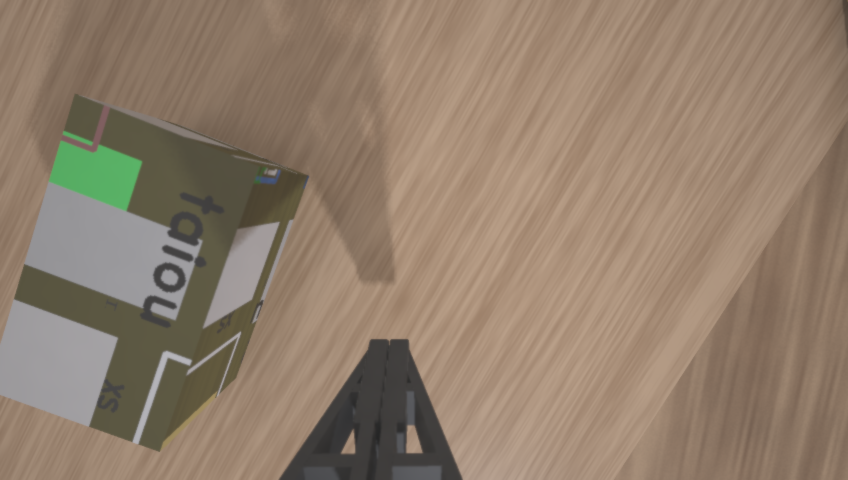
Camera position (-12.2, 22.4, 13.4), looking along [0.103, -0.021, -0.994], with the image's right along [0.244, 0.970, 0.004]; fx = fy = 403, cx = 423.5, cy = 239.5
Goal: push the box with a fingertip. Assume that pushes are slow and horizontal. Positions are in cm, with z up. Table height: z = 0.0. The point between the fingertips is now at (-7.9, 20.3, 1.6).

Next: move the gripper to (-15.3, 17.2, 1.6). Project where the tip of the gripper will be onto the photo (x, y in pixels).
(219, 137)

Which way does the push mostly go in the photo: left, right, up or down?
up

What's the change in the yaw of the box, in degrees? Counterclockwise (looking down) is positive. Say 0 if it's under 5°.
37

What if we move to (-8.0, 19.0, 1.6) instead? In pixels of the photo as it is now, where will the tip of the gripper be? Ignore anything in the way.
(348, 360)

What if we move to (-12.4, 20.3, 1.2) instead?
(353, 210)

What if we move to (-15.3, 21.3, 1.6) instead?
(357, 102)
